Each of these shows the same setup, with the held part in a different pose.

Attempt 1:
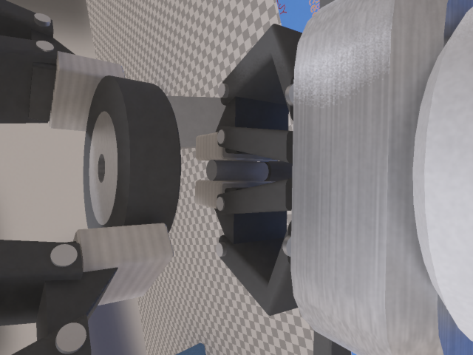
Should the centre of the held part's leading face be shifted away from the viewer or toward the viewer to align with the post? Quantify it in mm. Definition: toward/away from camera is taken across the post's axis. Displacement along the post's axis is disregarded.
0.0 mm

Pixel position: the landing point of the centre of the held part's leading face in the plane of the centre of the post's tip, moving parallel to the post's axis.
(211, 171)

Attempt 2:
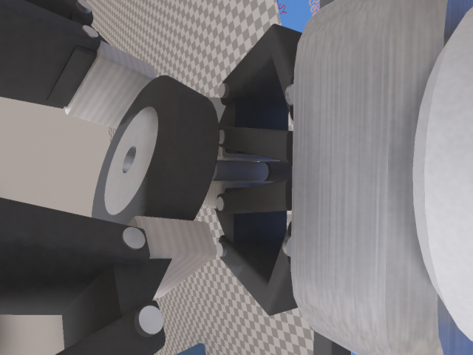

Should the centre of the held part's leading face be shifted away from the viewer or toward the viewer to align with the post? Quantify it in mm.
Away, 5.3 mm

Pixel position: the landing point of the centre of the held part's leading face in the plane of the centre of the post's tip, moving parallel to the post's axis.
(219, 174)

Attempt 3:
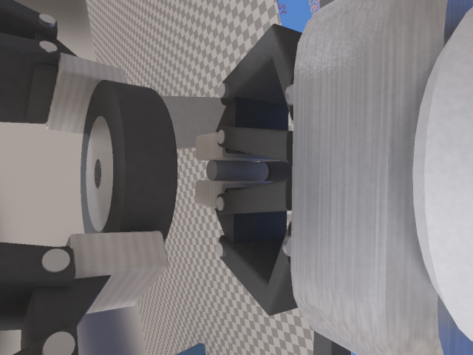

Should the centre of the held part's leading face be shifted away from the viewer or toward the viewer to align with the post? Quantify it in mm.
Away, 0.9 mm

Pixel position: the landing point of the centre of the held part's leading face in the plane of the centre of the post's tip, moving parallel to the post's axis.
(212, 175)
